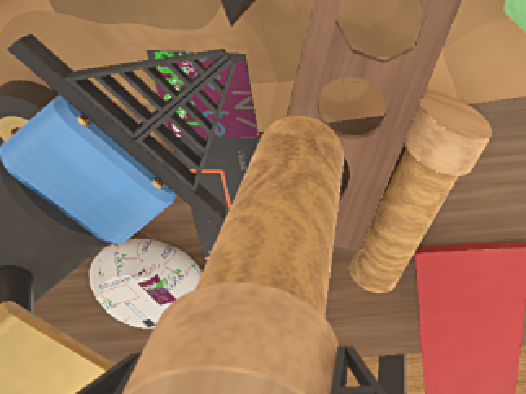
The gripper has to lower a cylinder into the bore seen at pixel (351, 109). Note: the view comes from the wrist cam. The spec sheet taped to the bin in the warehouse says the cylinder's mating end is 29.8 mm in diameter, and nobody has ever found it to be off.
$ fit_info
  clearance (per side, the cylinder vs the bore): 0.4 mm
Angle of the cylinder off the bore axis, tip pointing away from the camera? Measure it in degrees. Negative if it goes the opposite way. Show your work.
If it were straight, the cylinder would be seen about 34° from end-on
It's seen about 27° from end-on
Its tail end leans 34 - 27 = 7° toward the camera, so its tip points away from the camera
=> +7

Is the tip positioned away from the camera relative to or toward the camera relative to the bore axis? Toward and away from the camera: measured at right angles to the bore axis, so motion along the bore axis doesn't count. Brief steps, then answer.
Tip at (301, 155), bore at (351, 109)
Gap along the axis ≈ 54.1 mm
Pushed straight in, it lands at (319, 88)
Its miss has a component of 13.1 px toward the camera
Scale that way ≈ 2.07 px/mm
Offset = 13.1 / 2.07 = 6.3 mm
=> toward
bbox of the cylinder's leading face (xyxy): [258, 115, 343, 191]
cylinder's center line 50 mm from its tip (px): (280, 235)
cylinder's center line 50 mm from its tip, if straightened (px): (276, 249)
